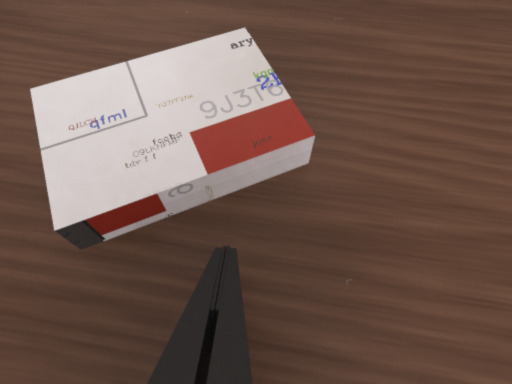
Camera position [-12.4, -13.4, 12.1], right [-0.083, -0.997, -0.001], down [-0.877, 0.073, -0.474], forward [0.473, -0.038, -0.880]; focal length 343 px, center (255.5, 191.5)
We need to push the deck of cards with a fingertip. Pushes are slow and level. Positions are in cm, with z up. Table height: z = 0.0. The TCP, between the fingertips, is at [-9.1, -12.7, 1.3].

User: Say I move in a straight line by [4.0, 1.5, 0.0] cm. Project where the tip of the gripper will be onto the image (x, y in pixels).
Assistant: [181, 161]

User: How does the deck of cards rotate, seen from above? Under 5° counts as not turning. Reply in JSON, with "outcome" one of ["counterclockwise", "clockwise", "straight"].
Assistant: {"outcome": "straight"}

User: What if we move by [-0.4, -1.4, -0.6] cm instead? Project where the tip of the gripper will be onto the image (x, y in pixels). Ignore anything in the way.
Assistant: [270, 276]
